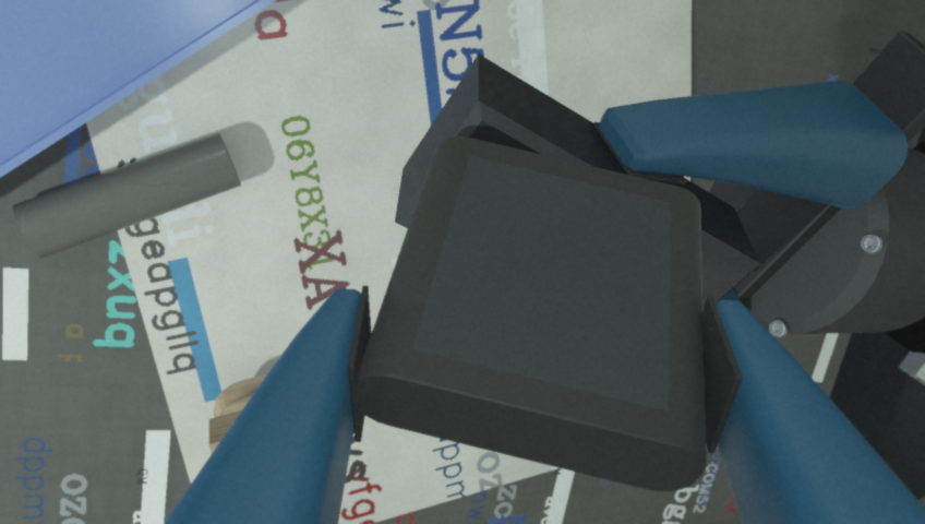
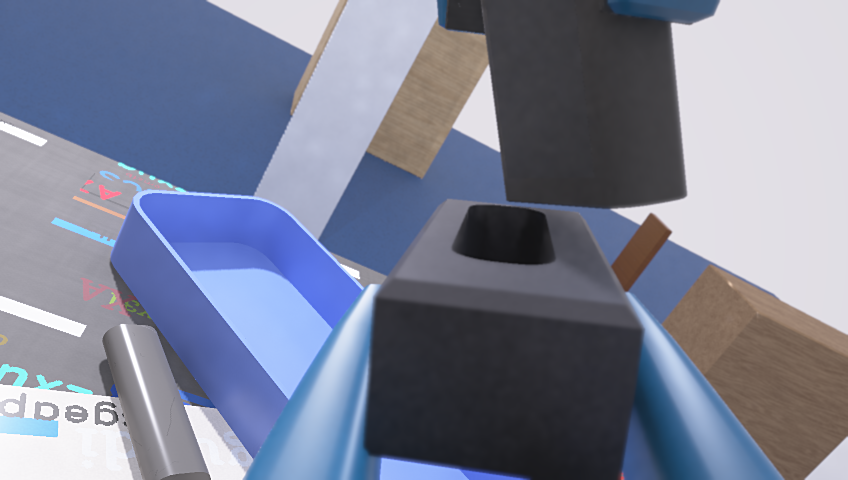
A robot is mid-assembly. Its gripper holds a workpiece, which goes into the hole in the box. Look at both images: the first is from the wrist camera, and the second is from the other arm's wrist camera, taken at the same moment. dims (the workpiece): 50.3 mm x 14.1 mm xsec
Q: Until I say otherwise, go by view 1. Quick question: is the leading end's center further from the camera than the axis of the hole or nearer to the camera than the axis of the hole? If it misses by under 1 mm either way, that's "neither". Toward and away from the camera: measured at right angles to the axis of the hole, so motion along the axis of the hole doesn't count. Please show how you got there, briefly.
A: View 1: leading end at [563, 189], hole at [554, 240]
View 2: leading end at [582, 199], hole at [505, 228]
Let g be the gap along the axis, d the offset away from view 1's camera, and s the offset to the right in view 1
s ≈ 3.2 mm
In view 1 it looks -9.2 mm out along the axis: 0.6 g + 0.8 d - 0.01 s = -9.2
In view 2 it looks 7.0 mm out along the axis: 0.98 g - 0.13 d - 0.14 s = 7.0
Solving: g = 5.5 mm, d = -15.6 mm
=> nearer

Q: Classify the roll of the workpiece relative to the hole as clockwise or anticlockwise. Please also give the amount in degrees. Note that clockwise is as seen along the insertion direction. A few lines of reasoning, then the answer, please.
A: Across its leading end, its midline runs from [433, 158] to [695, 220]
Matched to the hole, that would run from [449, 119] to [667, 252]
So it's rolled about 23° anticlockwise
=> 23° anticlockwise

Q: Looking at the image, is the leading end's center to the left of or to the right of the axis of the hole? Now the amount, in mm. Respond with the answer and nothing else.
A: 3.2 mm right

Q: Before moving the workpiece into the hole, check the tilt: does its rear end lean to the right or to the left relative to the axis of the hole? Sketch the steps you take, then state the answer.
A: Leading end at [563, 189]
50 mm back along its center line: [527, 421]
If it were straight, that would be at [596, 391]
The difference has a component of 74.1 px to the left
At about 7.24 px/mm, that's 74.1 / 7.24 = 10.2 mm
Its rear end leans asin(10.2 / 50) = 12° that way, so its leading end points to the right
=> left

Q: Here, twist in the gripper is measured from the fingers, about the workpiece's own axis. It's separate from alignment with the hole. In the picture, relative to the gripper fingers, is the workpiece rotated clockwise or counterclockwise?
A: It's rotated clockwise.

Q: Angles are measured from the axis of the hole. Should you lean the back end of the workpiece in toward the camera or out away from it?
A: toward
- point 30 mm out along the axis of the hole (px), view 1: [567, 343]
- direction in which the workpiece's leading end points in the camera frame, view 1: [0.19, -0.73, 0.66]
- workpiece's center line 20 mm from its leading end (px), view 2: [570, 90]
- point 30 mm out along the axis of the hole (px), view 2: [524, 54]
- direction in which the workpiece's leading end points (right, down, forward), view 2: [0.14, 0.98, 0.12]
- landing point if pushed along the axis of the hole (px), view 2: [579, 228]
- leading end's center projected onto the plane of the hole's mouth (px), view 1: [561, 173]

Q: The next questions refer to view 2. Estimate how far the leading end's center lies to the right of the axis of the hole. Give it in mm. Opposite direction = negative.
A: 13.2

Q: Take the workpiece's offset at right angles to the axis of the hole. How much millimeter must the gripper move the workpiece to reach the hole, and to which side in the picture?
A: 13.2 mm to the left

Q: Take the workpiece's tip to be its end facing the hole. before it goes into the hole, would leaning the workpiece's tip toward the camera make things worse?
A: yes

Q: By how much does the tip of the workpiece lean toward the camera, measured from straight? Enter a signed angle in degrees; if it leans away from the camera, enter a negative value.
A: 3°
